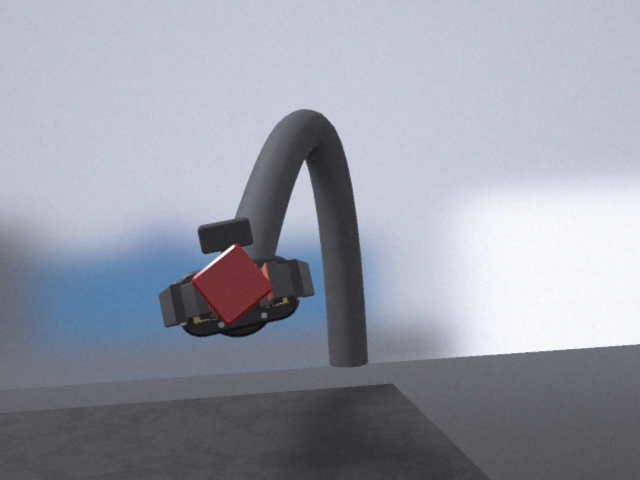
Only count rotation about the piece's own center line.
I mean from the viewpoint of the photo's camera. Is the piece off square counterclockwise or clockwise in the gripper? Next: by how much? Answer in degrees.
27° counterclockwise

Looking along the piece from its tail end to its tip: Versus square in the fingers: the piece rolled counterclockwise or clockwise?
clockwise
